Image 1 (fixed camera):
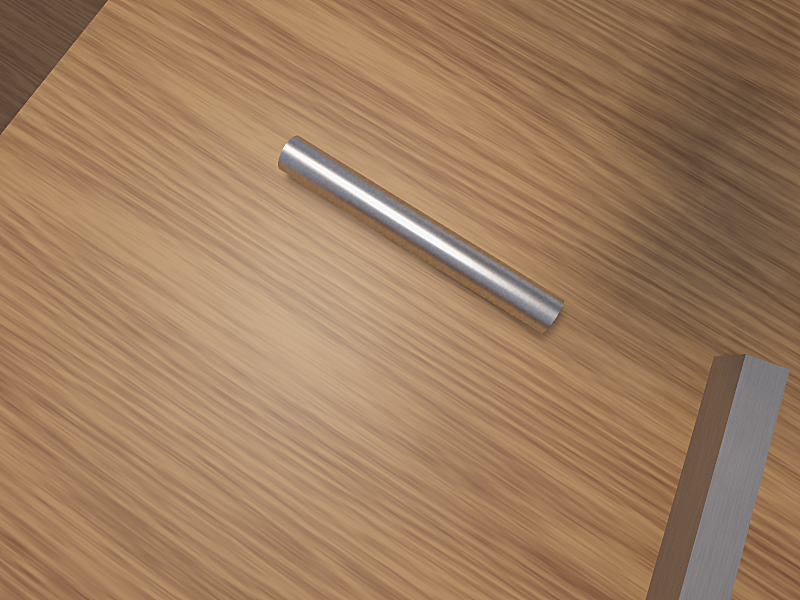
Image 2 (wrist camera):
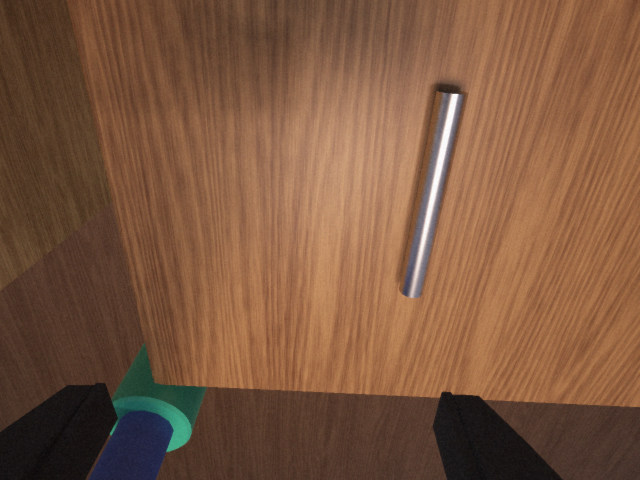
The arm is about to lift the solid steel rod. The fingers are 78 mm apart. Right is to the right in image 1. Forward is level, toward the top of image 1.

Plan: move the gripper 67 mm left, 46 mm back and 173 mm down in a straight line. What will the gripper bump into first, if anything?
Nothing
